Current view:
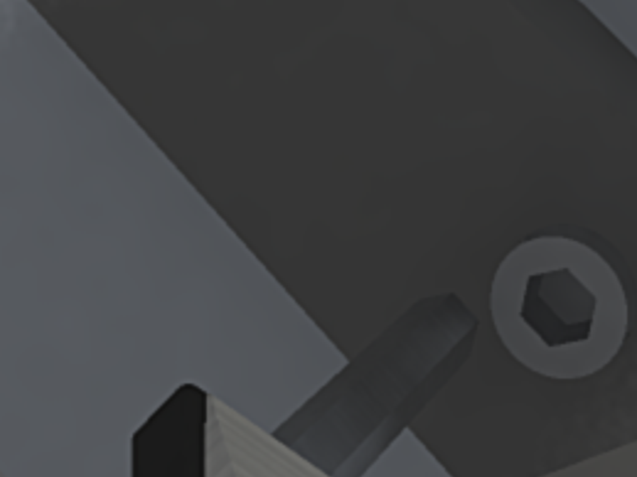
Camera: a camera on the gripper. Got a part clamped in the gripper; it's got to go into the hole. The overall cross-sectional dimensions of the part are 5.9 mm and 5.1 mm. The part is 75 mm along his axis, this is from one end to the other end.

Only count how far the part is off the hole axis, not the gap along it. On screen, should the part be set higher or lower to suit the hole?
higher
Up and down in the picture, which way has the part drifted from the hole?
Down
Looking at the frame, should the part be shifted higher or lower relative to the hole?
Higher
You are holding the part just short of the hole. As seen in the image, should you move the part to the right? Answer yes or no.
Yes
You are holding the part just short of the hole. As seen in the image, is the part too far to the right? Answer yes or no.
No
